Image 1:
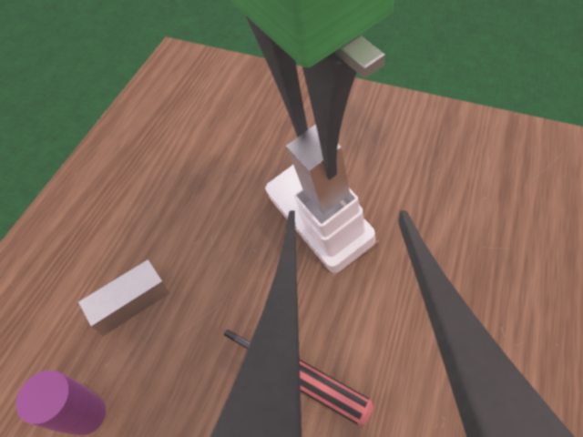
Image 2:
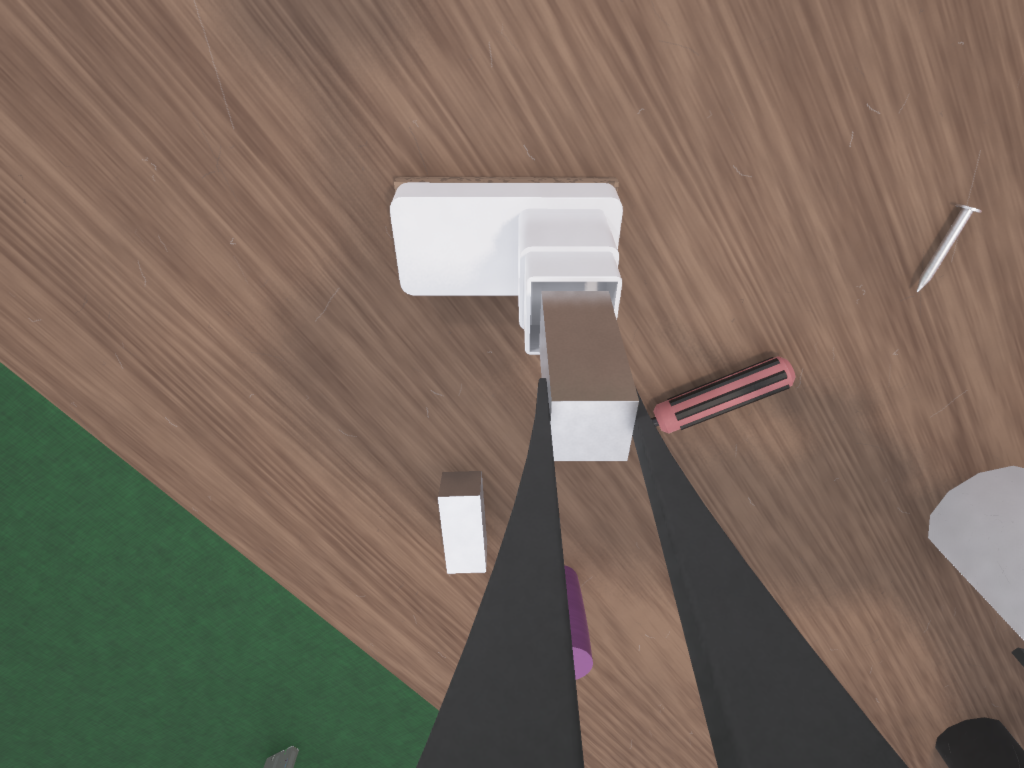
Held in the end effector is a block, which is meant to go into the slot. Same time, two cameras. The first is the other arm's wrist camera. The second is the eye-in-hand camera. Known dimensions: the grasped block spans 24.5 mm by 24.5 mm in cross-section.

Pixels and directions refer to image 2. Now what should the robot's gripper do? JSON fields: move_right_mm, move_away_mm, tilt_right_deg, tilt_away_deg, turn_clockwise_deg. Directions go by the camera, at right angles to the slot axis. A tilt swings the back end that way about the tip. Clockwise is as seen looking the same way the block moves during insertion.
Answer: {"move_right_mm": -0.3, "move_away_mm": 1.7, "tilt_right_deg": 0, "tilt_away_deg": 0, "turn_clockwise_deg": 0}
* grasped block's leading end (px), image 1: [326, 193]
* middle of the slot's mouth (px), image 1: [325, 196]
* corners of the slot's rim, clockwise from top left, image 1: [295, 195], [329, 170], [355, 198], [321, 224]
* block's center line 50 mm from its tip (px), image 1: [315, 155]
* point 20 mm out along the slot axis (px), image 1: [321, 183]
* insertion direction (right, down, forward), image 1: [0.20, 0.42, 0.88]
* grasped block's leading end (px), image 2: [572, 319]
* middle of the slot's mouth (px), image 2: [571, 318]
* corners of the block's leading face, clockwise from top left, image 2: [541, 290], [608, 290], [601, 345], [539, 346]
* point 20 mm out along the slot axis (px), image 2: [576, 348]
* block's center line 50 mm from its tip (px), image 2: [587, 408]
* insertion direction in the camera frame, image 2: [-0.01, -0.64, 0.77]
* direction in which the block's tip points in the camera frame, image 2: [-0.01, -0.64, 0.77]
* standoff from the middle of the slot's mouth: 3.6 mm
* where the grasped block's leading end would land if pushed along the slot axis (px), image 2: [571, 314]
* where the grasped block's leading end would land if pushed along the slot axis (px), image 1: [327, 195]
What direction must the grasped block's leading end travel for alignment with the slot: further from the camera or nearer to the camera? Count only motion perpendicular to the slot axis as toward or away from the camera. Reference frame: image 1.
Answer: nearer
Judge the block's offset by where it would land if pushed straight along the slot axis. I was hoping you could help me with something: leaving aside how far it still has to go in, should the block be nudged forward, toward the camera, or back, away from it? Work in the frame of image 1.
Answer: forward
